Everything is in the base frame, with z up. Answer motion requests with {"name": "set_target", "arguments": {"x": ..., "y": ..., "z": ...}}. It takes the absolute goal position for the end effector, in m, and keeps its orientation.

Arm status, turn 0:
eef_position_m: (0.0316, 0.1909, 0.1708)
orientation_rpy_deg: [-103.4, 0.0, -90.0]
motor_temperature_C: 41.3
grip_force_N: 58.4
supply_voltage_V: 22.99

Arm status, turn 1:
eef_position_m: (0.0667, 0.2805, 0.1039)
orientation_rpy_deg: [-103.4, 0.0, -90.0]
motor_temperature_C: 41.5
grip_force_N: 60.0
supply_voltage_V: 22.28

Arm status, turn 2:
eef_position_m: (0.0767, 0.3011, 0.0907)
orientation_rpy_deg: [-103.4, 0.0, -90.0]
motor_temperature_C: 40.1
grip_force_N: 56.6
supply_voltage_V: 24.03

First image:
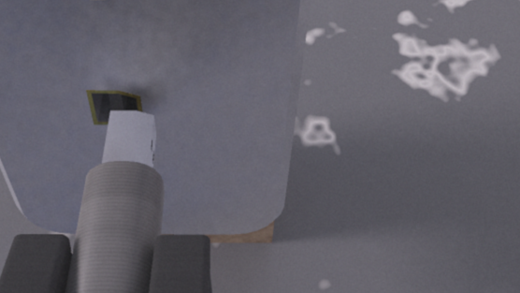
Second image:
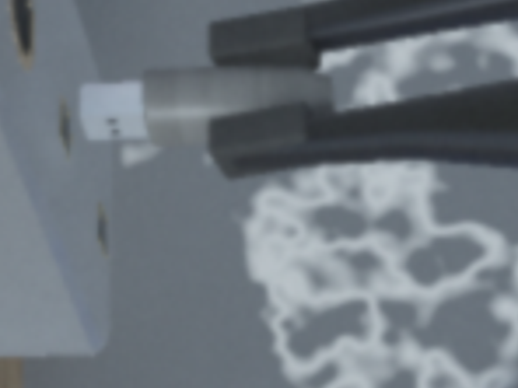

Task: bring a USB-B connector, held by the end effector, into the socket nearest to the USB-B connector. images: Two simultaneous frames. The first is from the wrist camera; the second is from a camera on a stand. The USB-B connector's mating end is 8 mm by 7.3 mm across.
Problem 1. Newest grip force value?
56.6 N
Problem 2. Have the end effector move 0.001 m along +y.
{"name": "set_target", "arguments": {"x": 0.0767, "y": 0.3021, "z": 0.0907}}
